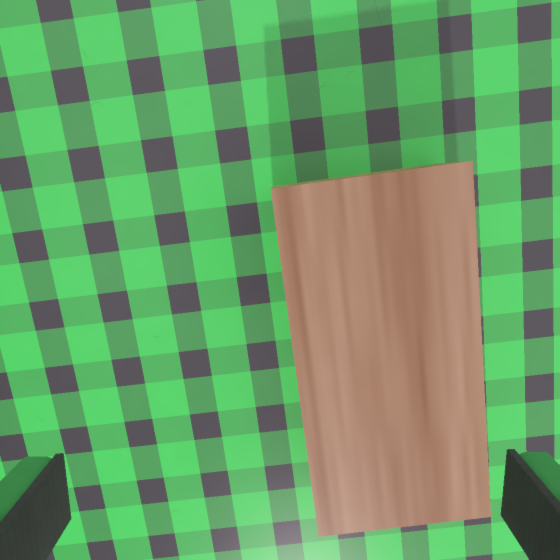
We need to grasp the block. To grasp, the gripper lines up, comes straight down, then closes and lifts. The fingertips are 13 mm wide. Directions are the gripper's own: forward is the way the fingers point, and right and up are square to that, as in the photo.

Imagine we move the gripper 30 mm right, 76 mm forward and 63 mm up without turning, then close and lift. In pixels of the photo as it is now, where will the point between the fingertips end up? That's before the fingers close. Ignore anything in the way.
(380, 144)

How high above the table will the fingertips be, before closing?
11 mm

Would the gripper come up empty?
Yes.
